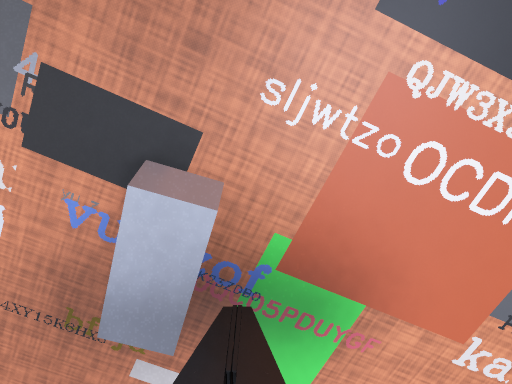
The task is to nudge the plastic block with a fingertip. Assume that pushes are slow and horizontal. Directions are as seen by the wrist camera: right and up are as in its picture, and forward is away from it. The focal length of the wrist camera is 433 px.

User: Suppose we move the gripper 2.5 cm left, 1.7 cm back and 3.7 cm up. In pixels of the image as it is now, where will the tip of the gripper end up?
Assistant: (157, 210)

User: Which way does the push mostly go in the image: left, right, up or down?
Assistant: up

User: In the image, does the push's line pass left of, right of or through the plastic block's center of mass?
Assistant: Right of it

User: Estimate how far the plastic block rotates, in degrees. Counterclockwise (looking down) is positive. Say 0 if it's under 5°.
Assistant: 26

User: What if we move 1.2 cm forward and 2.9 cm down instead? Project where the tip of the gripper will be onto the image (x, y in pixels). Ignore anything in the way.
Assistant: (239, 380)

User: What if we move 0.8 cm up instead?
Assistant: (237, 293)
